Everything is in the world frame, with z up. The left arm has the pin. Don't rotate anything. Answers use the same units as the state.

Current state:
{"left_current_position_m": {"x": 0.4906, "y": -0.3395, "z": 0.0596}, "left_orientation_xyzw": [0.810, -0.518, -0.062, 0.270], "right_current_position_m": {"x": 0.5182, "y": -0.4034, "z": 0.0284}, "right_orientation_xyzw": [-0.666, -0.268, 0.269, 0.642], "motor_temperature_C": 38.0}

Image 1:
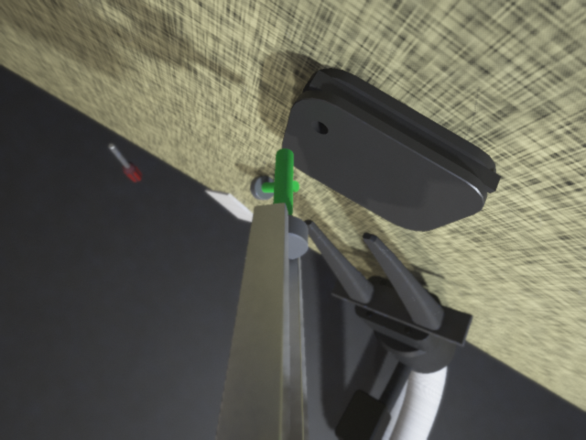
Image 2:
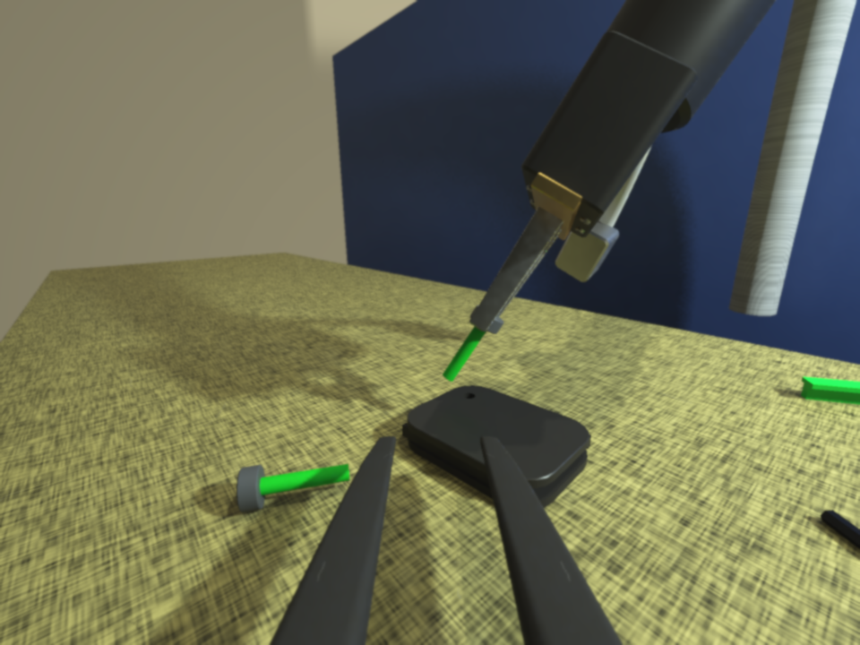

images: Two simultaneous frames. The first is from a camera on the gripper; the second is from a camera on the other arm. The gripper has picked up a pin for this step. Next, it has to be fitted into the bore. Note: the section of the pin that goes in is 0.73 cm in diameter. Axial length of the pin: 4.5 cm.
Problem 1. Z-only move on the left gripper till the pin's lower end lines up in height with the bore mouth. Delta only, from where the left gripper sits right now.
{"x": 0.0000, "y": 0.0000, "z": -0.0129}
